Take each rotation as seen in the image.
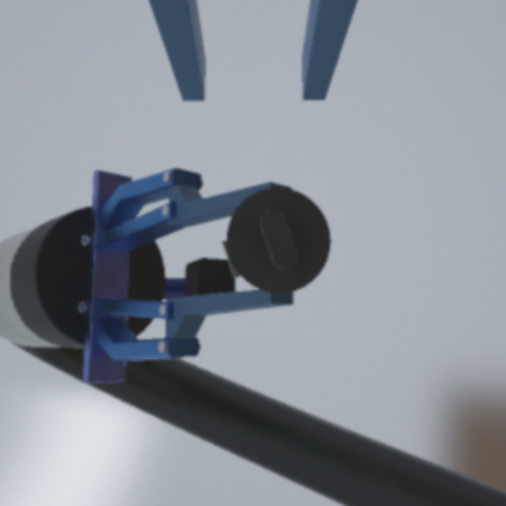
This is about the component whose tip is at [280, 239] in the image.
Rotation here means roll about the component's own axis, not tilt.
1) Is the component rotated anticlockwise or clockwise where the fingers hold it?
anticlockwise
